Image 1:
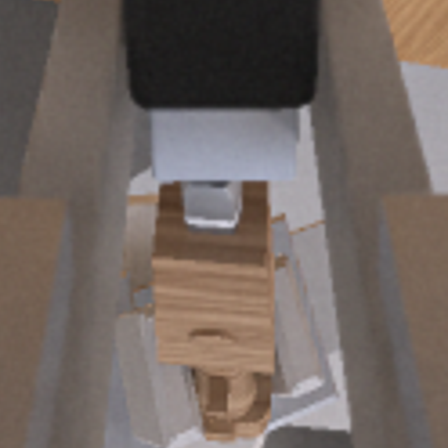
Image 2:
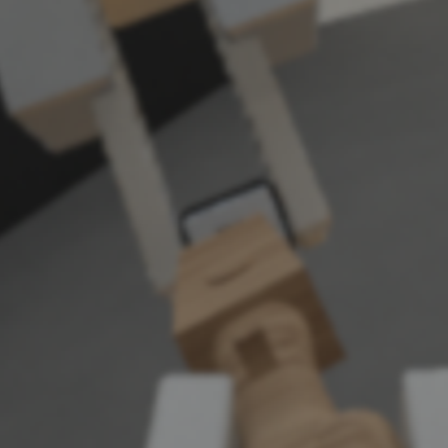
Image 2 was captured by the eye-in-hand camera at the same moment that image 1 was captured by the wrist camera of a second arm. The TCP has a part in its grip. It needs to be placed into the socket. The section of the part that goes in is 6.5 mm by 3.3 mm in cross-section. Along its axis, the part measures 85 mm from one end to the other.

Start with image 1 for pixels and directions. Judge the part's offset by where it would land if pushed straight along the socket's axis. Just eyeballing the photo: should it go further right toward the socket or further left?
It should go further right.
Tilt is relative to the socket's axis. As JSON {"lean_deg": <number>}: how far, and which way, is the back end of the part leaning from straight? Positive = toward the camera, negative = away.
{"lean_deg": -13}
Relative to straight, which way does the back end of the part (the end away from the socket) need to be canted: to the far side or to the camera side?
Camera side
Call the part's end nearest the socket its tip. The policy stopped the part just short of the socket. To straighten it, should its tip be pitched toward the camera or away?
Its tip should be pitched away from the camera.
